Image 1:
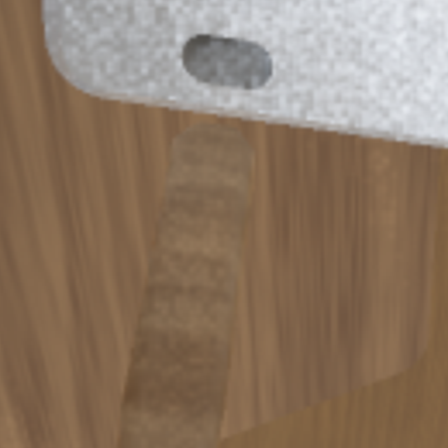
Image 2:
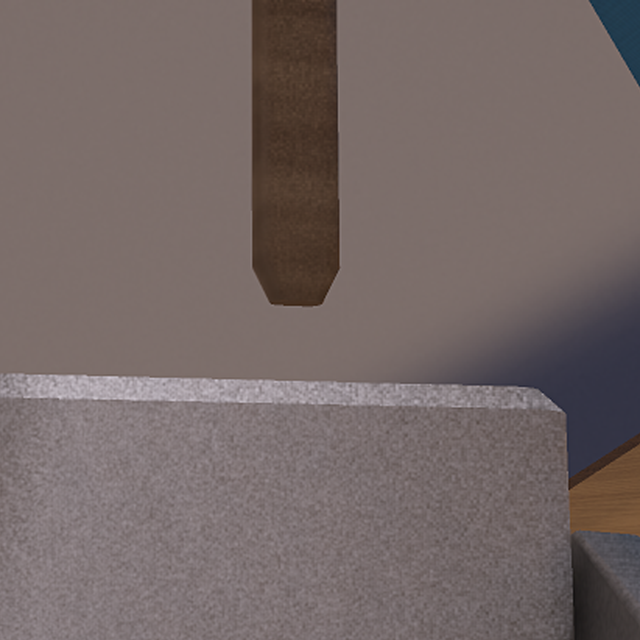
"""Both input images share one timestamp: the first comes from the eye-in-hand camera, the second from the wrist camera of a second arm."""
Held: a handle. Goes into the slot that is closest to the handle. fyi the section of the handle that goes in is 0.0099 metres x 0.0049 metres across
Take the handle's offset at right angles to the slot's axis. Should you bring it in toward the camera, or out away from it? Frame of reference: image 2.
In toward the camera
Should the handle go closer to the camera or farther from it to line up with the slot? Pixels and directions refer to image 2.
Closer
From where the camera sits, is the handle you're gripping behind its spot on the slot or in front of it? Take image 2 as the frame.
Behind
